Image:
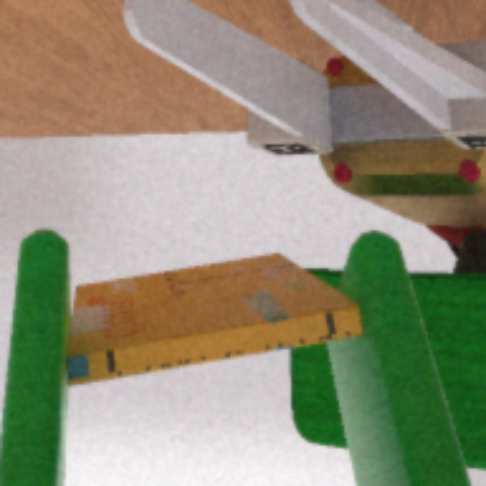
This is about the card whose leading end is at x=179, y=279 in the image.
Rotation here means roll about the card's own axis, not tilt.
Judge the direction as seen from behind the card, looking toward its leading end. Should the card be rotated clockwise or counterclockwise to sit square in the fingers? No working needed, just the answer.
Clockwise
